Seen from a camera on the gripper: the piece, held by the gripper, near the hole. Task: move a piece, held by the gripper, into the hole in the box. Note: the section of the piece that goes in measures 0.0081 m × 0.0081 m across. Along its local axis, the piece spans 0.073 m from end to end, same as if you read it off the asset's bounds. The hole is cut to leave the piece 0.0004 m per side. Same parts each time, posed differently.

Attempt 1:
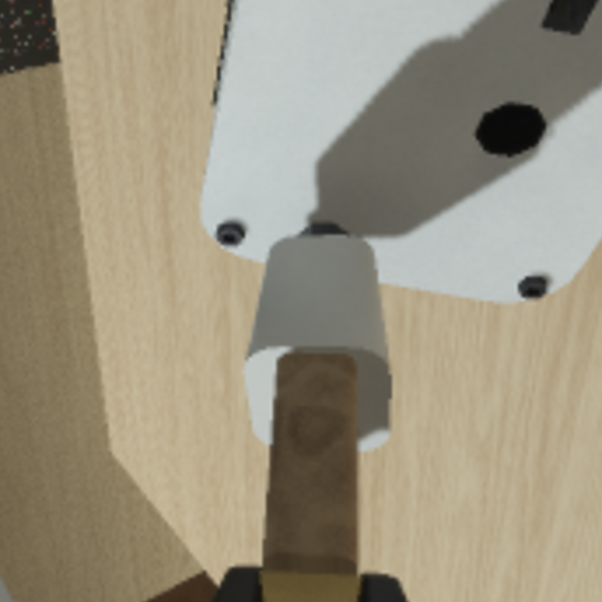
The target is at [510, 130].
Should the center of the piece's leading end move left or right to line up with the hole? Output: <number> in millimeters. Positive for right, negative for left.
27.5
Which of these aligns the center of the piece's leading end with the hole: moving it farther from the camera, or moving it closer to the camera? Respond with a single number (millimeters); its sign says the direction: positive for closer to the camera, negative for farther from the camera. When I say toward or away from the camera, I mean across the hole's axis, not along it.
16.4
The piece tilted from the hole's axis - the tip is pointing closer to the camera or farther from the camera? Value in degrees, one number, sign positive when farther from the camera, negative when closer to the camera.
1.8
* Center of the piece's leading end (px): [323, 241]
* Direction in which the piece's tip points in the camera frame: [0.11, -0.69, 0.71]

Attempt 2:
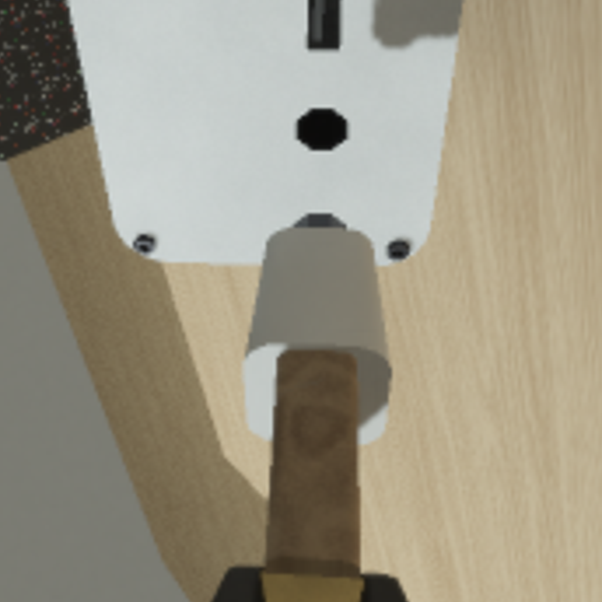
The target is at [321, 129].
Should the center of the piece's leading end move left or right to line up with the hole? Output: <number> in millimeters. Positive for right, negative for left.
0.0
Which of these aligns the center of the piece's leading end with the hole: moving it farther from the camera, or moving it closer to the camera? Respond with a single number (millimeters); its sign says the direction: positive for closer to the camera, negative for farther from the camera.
0.0
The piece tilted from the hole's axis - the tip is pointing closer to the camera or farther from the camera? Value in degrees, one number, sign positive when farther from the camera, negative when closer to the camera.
0.0
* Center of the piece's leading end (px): [319, 231]
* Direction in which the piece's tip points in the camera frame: [0.10, -0.72, 0.69]

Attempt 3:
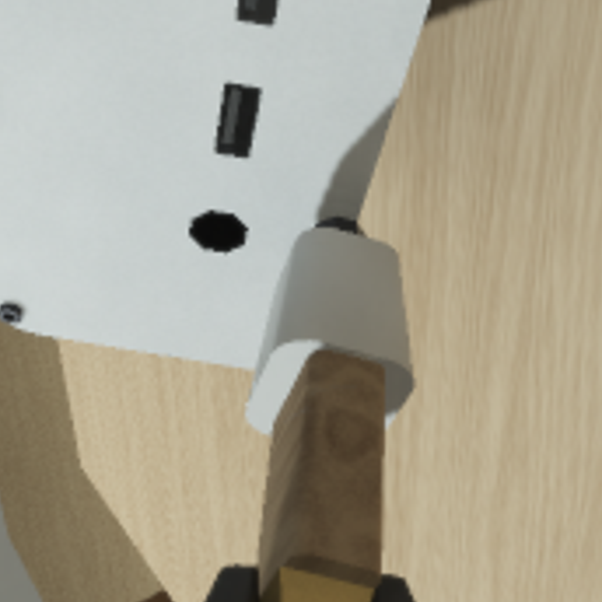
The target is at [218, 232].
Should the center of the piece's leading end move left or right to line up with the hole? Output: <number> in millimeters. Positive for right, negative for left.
-18.5
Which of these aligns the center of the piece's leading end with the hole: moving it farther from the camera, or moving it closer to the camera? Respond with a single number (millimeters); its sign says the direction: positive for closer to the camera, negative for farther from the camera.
-2.7
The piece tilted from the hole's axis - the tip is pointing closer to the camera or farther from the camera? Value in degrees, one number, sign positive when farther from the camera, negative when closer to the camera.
0.4
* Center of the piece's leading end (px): [338, 235]
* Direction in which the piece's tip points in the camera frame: [0.15, -0.71, 0.69]

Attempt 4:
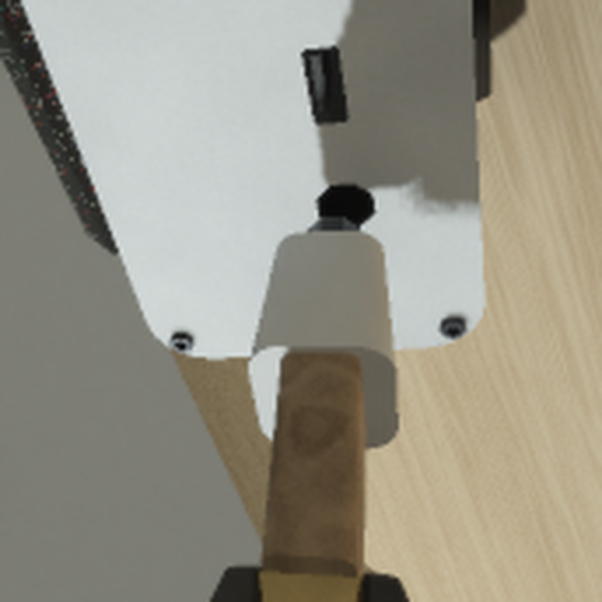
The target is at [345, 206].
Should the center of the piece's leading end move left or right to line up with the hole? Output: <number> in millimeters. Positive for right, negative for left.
1.6
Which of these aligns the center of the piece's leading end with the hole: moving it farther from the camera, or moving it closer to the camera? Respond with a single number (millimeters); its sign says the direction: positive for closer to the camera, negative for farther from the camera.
0.1
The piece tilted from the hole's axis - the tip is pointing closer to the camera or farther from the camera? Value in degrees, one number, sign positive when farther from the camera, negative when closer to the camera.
-3.0
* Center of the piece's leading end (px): [334, 235]
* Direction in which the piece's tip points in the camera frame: [0.13, -0.71, 0.69]
